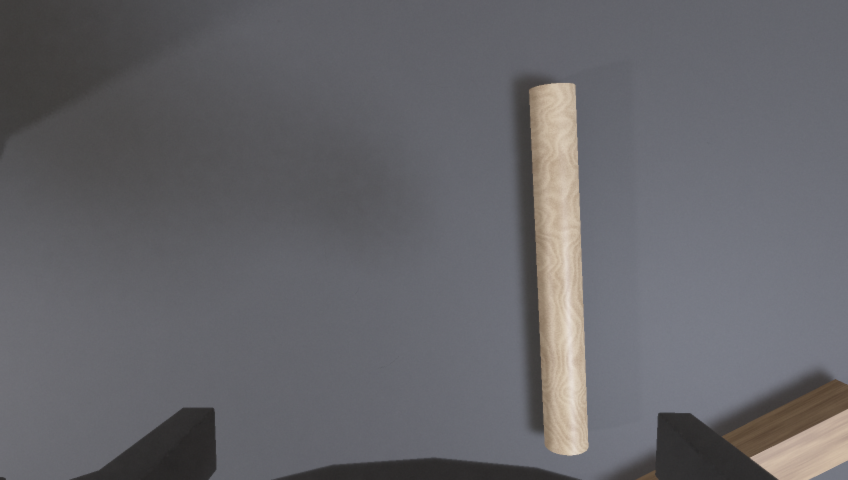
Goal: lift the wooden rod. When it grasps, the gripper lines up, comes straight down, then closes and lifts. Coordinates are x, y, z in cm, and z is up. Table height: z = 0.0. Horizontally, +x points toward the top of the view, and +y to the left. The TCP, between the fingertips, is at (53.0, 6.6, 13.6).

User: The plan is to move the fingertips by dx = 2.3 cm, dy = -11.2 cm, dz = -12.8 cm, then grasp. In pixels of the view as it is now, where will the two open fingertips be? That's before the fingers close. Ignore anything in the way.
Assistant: (561, 266) and (782, 267)

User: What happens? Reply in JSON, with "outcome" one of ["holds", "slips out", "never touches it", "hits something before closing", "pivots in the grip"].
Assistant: {"outcome": "hits something before closing"}

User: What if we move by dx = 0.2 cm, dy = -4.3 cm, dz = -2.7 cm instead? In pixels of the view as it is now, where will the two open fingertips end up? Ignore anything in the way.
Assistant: (405, 390) and (770, 393)

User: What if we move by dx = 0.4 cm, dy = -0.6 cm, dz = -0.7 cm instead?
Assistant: (249, 412) and (668, 417)

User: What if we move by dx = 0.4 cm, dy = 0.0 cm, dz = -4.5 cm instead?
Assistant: (273, 362) and (597, 365)

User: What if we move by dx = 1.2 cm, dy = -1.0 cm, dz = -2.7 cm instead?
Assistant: (287, 353) and (652, 357)

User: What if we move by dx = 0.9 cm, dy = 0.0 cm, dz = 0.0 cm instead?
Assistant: (214, 401) and (656, 406)

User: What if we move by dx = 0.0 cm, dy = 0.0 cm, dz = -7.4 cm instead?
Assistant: (298, 347) and (572, 349)
